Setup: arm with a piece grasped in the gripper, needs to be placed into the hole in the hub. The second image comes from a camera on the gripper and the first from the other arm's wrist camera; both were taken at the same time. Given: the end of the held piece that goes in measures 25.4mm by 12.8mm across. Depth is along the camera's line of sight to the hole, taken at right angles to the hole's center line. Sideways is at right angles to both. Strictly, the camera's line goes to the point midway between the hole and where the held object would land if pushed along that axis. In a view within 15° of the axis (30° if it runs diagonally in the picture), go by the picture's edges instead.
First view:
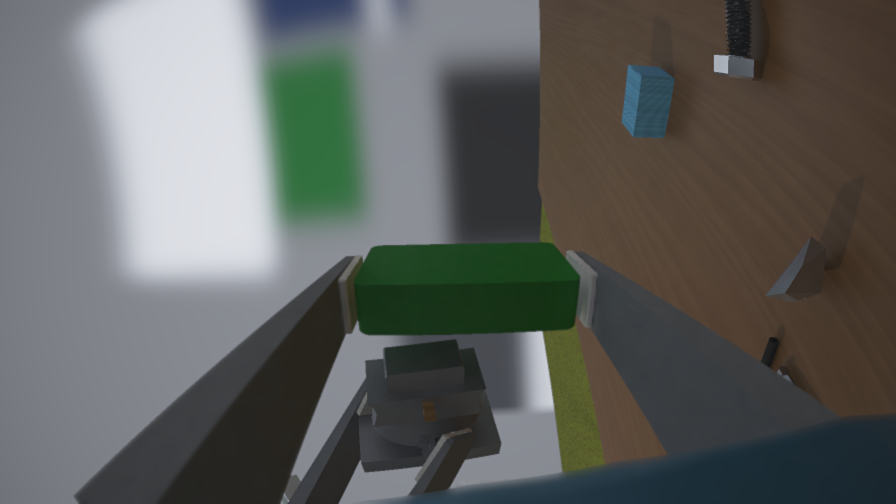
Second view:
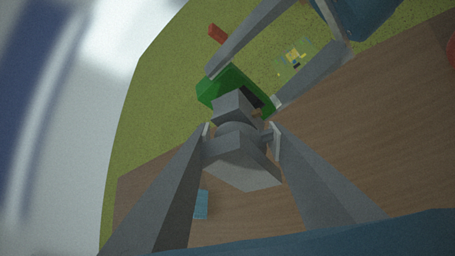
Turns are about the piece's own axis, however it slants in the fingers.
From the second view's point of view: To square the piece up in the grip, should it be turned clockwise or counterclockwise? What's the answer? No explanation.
Clockwise
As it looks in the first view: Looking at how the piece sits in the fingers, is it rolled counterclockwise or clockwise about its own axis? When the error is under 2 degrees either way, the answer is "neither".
Clockwise
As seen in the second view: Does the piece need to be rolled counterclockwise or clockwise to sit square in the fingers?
Clockwise
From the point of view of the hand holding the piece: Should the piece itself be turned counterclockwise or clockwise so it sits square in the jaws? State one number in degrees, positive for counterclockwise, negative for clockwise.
-31
